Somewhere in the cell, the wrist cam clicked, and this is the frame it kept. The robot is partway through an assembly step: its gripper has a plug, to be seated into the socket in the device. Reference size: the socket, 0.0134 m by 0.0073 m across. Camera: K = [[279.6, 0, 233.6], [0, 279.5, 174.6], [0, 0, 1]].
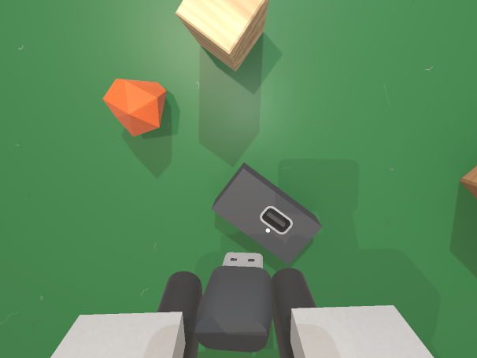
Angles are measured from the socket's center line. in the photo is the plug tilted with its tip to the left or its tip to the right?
right
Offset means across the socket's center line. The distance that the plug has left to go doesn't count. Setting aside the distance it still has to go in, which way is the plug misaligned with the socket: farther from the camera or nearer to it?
Nearer
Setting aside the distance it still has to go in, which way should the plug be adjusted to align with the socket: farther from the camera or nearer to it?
Farther
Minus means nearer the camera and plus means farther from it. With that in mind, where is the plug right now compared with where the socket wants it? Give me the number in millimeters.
-2.7 mm
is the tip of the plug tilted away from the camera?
yes
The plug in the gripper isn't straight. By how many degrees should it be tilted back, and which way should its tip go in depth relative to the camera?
3°, tip toward the camera
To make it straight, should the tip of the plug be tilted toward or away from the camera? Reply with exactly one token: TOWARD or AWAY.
TOWARD
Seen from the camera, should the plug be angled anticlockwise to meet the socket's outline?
No
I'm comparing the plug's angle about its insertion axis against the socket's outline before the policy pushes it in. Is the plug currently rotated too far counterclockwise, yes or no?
Yes.
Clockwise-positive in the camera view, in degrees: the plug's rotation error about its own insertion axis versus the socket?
-38°
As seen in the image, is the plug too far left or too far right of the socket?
Too far left
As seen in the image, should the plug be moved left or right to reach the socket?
Right
